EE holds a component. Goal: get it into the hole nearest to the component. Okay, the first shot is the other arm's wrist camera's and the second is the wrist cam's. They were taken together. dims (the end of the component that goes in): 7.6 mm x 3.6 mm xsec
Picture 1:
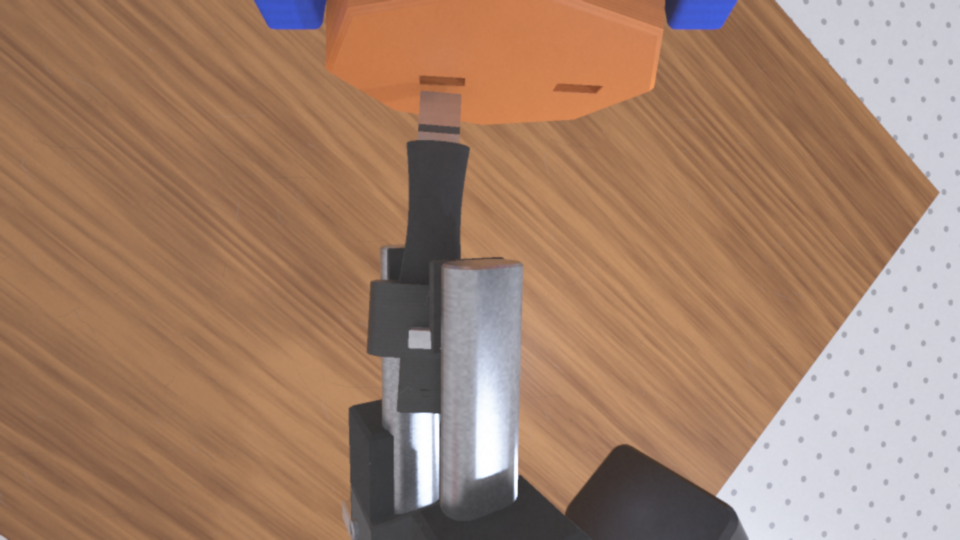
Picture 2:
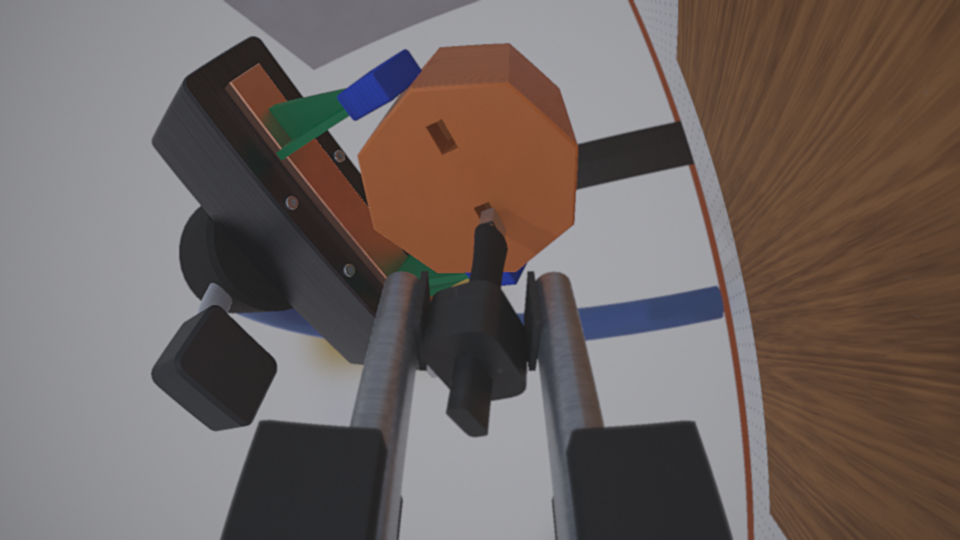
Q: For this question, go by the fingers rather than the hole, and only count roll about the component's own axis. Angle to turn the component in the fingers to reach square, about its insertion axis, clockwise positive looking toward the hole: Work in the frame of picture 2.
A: +25.9°
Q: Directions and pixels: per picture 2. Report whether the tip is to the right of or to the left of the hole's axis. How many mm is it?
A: Right, 1.6 mm
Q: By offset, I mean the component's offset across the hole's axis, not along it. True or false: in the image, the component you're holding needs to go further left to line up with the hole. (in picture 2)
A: True
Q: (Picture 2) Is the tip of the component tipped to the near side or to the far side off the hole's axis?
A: Near side
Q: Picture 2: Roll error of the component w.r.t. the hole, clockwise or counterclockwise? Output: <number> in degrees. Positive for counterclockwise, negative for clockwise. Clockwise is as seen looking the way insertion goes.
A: -0.9
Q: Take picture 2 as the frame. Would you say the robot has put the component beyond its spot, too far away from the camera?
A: No
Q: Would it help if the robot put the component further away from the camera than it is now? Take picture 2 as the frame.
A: Yes
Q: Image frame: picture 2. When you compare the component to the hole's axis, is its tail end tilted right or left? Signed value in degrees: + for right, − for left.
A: -1.9
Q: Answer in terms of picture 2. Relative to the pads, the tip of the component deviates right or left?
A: Right
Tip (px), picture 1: [441, 95]
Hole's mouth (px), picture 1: [441, 81]
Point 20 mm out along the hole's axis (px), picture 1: [439, 190]
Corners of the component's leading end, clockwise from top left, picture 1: [420, 90], [461, 94], [461, 101], [421, 97]
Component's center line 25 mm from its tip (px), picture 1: [434, 228]
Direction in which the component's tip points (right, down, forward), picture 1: [0.05, -1.00, 0.00]
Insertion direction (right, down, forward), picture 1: [0.03, -1.00, -0.06]
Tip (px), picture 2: [494, 219]
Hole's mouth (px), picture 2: [488, 217]
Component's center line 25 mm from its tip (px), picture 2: [485, 285]
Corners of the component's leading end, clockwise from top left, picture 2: [481, 210], [494, 206], [506, 228], [493, 232]
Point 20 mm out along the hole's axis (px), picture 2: [484, 264]
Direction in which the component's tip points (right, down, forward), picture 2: [0.10, -0.67, 0.74]
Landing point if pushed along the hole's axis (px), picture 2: [494, 215]
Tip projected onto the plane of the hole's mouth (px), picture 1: [441, 84]
